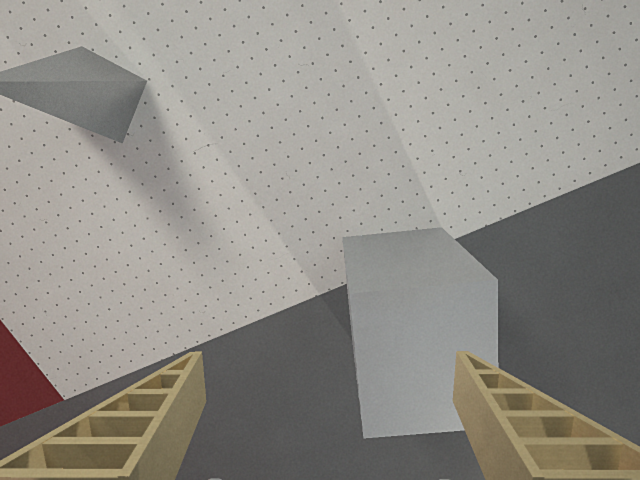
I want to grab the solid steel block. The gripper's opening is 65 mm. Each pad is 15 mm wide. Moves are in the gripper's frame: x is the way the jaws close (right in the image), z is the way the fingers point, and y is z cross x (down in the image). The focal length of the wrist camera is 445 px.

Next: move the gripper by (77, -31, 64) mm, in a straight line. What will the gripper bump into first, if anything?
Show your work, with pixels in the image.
Path of the gripper's tip: (328, 376) to (529, 210)
Height above the table: 129 mm to 64 mm
Nothing is in the way.
Answer: Nothing

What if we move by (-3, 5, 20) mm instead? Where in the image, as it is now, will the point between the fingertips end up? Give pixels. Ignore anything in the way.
(318, 354)

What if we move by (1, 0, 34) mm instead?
(330, 320)
